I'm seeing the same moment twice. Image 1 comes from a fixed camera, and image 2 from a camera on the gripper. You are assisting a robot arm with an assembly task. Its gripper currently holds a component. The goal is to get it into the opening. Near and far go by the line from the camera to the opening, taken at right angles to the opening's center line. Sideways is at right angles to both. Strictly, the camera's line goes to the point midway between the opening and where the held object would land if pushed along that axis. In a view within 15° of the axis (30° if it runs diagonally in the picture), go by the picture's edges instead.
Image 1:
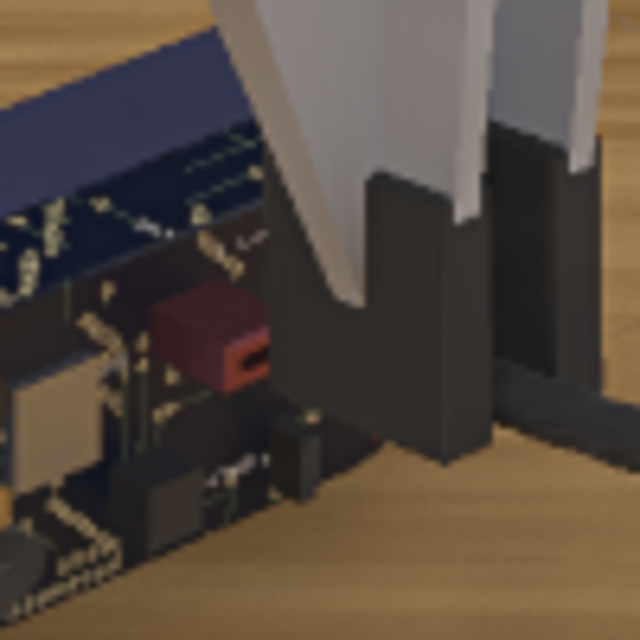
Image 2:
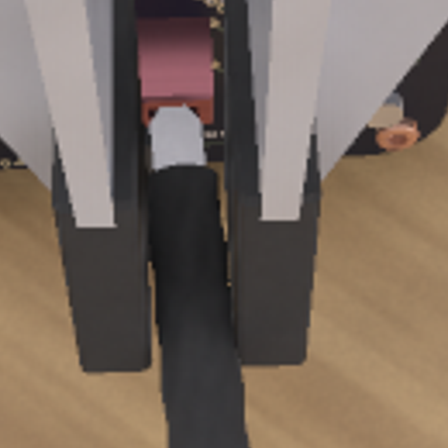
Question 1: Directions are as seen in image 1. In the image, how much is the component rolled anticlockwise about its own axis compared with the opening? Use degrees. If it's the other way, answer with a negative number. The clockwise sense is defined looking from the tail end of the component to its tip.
0.0

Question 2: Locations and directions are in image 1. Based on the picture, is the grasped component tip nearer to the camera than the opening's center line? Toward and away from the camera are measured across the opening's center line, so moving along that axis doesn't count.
yes

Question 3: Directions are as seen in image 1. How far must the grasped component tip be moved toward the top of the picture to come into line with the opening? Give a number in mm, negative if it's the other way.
-3.6

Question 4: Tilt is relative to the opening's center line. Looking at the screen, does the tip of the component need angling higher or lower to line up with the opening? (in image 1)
Higher

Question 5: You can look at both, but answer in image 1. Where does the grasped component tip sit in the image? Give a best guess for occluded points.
x=286, y=321

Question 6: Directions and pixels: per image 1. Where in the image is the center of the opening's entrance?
x=261, y=356

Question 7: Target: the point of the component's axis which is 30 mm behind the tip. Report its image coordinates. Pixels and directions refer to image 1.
x=558, y=413

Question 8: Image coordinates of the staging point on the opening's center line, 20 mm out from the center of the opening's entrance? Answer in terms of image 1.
x=429, y=446

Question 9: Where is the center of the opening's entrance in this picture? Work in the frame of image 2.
x=173, y=113

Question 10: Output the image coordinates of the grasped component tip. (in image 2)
x=173, y=109

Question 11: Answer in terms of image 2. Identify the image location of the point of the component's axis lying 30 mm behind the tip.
x=202, y=387

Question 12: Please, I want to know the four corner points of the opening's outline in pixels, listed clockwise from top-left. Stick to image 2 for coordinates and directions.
x=147, y=109, x=198, y=107, x=199, y=117, x=148, y=119

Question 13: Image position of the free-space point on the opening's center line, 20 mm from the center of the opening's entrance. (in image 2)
x=180, y=297

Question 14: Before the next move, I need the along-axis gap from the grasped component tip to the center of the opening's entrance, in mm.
2.7 mm

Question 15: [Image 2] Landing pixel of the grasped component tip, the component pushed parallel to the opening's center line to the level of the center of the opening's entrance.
x=172, y=85

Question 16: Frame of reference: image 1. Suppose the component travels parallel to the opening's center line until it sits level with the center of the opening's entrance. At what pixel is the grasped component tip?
x=263, y=310
